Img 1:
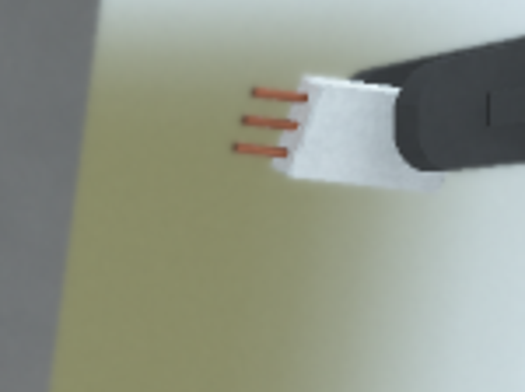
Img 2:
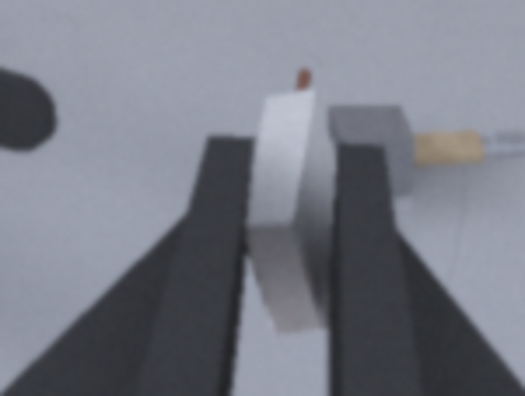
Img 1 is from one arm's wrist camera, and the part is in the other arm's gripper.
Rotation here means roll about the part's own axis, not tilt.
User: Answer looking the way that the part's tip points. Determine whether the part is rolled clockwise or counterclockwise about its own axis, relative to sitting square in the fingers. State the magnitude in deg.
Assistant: Counterclockwise, 18°

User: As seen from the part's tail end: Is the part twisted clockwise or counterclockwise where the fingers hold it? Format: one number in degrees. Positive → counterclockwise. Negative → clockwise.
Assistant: 18

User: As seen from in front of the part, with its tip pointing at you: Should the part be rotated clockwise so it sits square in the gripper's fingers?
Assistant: No

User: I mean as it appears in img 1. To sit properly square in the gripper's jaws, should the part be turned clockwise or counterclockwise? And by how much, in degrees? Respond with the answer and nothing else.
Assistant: Counterclockwise, 18°

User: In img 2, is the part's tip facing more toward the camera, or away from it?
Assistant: Away
